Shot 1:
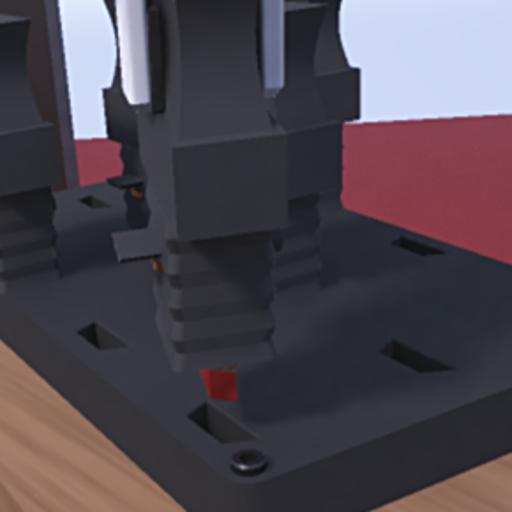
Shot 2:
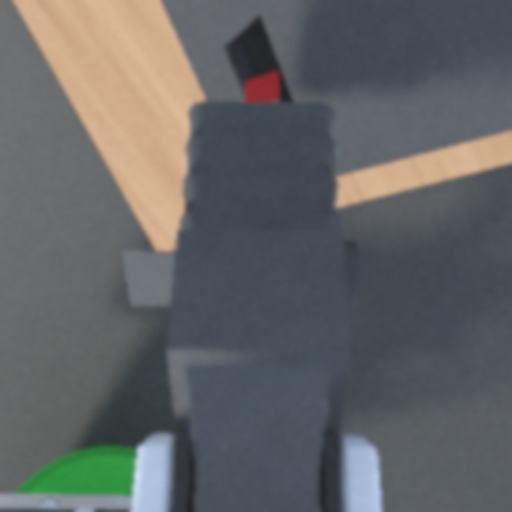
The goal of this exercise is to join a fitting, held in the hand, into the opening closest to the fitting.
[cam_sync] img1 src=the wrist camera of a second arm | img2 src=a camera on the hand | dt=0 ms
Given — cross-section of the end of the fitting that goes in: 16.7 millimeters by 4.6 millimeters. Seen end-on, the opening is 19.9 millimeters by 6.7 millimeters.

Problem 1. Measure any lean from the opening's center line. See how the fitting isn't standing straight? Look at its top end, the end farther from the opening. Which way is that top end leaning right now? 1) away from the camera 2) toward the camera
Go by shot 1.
2
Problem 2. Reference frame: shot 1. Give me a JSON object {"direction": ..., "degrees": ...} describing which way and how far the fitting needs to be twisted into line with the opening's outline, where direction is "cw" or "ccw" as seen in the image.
{"direction": "ccw", "degrees": 19}
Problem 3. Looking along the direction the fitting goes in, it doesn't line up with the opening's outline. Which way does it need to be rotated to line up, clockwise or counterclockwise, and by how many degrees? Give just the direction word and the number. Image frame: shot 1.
counterclockwise 19
